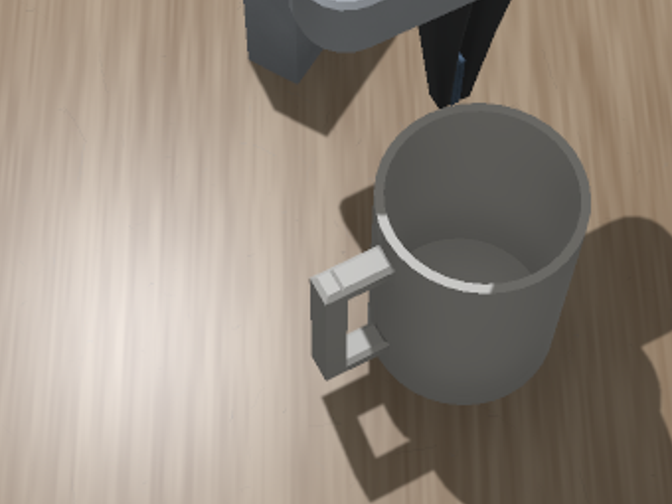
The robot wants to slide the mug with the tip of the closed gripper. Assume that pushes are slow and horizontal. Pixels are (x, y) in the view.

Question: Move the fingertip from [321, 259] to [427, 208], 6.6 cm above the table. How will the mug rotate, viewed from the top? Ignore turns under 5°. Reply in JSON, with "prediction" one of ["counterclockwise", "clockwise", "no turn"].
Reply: {"prediction": "clockwise"}

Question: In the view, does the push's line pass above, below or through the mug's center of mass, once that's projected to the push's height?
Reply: Above it

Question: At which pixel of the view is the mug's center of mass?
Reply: [455, 275]
